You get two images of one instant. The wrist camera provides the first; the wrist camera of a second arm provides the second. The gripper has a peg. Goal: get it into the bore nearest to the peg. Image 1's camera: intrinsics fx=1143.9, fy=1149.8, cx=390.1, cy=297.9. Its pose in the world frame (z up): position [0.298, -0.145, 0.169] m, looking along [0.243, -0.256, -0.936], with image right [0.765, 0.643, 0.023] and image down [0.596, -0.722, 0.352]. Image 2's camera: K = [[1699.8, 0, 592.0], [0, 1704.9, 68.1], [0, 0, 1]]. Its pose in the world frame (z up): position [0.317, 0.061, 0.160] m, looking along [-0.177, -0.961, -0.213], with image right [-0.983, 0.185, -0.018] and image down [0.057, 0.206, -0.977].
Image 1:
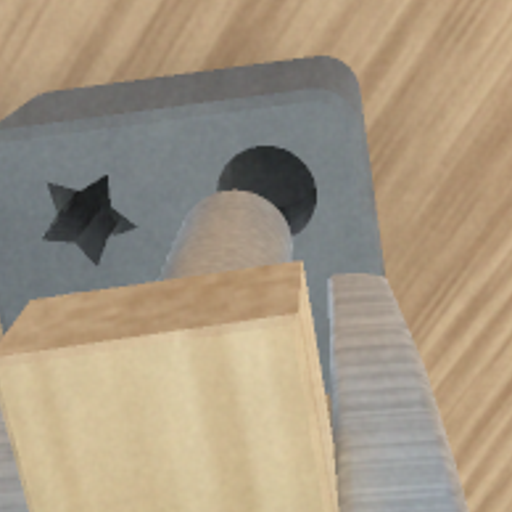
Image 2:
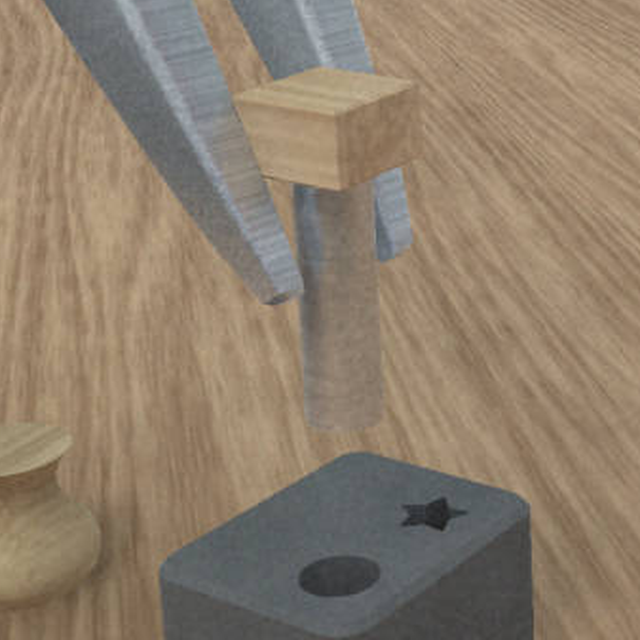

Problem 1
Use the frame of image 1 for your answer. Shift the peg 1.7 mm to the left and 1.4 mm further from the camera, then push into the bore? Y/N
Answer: No. That move goes the wrong way. Move the peg 1.7 mm to the right and 1.4 mm further from the camera. Then push it straight in.
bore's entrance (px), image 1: (266, 195)
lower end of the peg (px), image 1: (235, 245)
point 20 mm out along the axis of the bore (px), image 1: (252, 243)
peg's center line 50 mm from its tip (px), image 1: (175, 469)
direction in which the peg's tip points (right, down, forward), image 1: [-0.05, -0.33, 0.94]
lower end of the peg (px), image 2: (344, 415)
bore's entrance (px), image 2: (339, 575)
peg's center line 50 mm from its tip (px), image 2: (326, 95)
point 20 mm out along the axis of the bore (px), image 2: (333, 455)
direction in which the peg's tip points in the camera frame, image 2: [0.02, 0.97, 0.25]
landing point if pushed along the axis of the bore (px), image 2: (353, 576)
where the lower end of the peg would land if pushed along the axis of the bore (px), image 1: (257, 180)
